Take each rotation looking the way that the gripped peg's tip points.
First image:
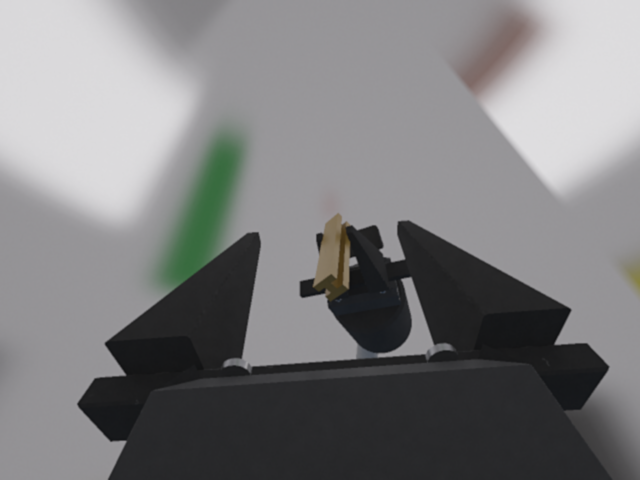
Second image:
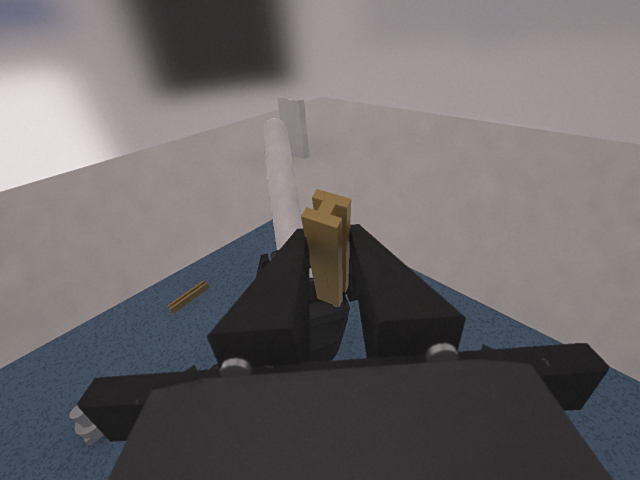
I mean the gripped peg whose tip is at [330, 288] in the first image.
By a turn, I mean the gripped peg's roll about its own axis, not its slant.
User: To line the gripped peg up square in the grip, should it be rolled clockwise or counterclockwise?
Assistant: counterclockwise
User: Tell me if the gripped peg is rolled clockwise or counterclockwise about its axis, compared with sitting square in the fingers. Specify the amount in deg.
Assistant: 27° clockwise
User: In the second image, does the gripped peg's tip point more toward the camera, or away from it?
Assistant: away
